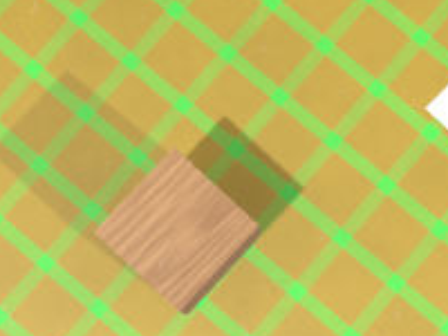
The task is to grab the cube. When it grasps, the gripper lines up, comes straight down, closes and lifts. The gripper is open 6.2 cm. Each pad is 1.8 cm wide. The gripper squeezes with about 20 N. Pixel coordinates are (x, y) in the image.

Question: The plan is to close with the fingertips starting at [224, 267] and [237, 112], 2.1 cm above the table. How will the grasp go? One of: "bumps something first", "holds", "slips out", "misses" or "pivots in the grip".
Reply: bumps something first
